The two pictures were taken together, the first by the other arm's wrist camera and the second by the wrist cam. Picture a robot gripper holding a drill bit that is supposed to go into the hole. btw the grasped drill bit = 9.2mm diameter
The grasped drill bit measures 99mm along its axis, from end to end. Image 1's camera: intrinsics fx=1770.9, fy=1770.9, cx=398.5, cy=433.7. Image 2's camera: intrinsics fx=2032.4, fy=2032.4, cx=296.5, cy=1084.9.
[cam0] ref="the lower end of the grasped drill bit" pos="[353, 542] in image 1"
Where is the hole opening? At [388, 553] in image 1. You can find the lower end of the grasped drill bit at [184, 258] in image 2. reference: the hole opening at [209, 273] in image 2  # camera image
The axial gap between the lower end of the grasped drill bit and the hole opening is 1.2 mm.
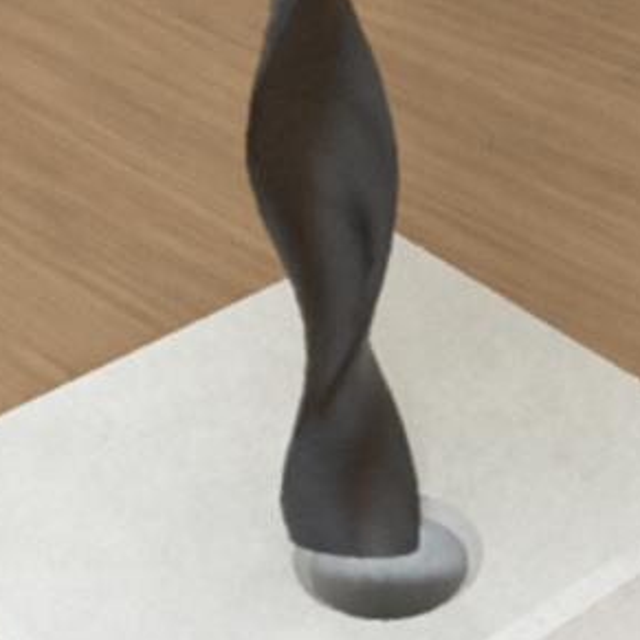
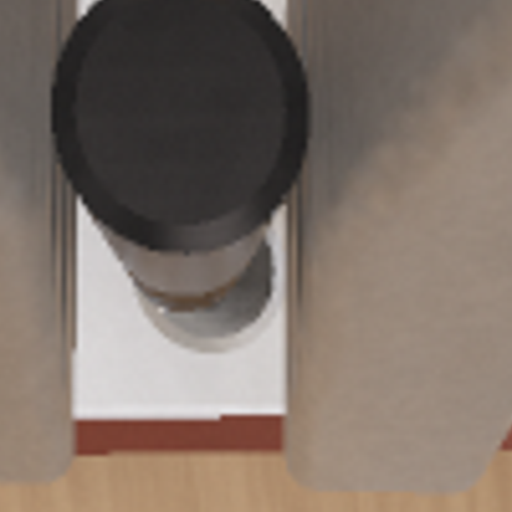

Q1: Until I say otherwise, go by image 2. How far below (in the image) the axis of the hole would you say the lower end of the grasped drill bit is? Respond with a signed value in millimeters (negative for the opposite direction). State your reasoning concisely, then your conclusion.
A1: Leading end at [184, 258], hole at [209, 273]
Gap along the axis ≈ 1.2 mm
Pushed straight in, it lands at [186, 255]
Its miss has a component of 16.8 px toward the top of the picture
Scale that way ≈ 13.09 px/mm
Offset = 16.8 / 13.09 = 1.3 mm
Final answer: -1.3
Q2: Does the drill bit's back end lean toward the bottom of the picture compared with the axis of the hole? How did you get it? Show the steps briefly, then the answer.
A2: Leading end at [184, 258]
50 mm back along its center line: [183, 213]
If it were straight, that would be at [72, 396]
The difference has a component of 180.1 px toward the top of the picture
At about 17.98 px/mm, that's 180.1 / 17.98 = 10.0 mm
Its back end leans asin(10.0 / 50) = 12° that way, so its leading end points toward the bottom of the picture
Final answer: no
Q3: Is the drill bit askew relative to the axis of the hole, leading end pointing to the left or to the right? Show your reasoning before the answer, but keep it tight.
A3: Leading end at [184, 258]
50 mm back along its center line: [183, 213]
If it were straight, that would be at [72, 396]
The difference has a component of 114.7 px to the right
At about 16.87 px/mm, that's 114.7 / 16.87 = 6.8 mm
Its back end leans asin(6.8 / 50) = 8° that way, so its leading end points to the left
Final answer: left
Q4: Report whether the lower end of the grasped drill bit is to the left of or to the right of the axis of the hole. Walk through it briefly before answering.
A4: Leading end at [184, 258], hole at [209, 273]
Gap along the axis ≈ 1.2 mm
Pushed straight in, it lands at [186, 255]
Its miss has a component of 22.2 px to the left
Scale that way ≈ 12.19 px/mm
Offset = 22.2 / 12.19 = 1.8 mm
Final answer: left
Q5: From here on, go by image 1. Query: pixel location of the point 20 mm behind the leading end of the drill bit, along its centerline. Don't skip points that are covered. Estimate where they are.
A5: [329, 253]
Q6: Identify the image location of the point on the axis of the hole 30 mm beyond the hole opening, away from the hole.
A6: [360, 154]
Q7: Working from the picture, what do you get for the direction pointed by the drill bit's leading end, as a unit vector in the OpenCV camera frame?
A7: [0.06, 0.91, 0.41]
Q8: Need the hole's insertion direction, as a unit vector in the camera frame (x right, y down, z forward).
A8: [0.05, 0.78, 0.62]
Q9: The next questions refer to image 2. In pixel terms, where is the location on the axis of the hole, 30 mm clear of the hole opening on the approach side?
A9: [155, 347]
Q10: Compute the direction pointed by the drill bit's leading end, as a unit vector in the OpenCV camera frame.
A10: [-0.05, -0.33, 0.94]
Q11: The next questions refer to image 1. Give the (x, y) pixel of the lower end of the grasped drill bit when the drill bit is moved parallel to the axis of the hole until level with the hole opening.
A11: [354, 555]
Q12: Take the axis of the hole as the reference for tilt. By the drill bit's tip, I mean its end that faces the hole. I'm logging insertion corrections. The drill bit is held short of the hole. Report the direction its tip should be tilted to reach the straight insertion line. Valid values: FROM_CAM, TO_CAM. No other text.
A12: FROM_CAM
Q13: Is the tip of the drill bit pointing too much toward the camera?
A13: Yes
